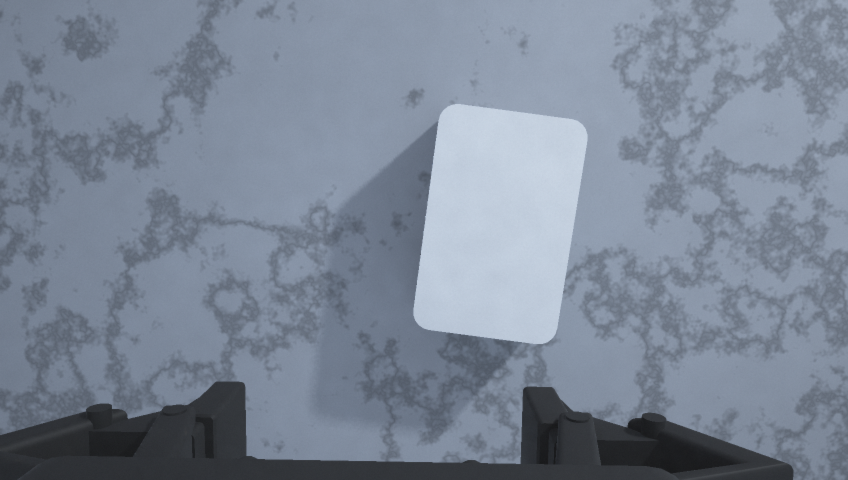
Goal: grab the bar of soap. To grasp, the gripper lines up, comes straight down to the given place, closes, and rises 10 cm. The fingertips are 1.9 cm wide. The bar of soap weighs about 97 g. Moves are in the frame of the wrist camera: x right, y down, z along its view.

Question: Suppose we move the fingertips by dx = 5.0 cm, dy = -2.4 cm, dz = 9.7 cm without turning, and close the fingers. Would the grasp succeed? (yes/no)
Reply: no
